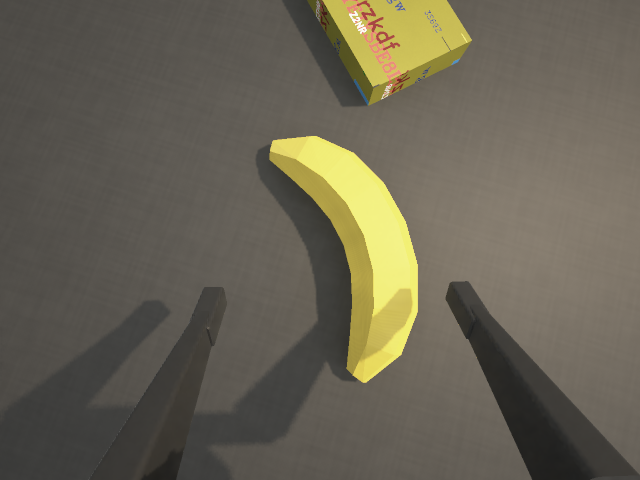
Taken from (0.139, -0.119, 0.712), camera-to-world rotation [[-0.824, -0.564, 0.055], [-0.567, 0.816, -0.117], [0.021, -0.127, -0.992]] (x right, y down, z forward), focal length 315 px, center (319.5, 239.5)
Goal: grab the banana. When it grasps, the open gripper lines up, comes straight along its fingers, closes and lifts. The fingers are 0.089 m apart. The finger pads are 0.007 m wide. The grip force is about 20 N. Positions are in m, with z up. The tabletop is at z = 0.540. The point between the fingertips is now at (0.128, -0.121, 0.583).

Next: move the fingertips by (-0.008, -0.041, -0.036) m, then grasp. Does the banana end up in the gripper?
Yes

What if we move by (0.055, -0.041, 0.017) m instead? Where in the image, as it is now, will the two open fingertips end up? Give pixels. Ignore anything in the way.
(158, 118) and (398, 115)

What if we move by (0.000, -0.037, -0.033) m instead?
(287, 232) and (457, 228)

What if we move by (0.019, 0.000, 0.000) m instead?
(187, 268) and (407, 264)
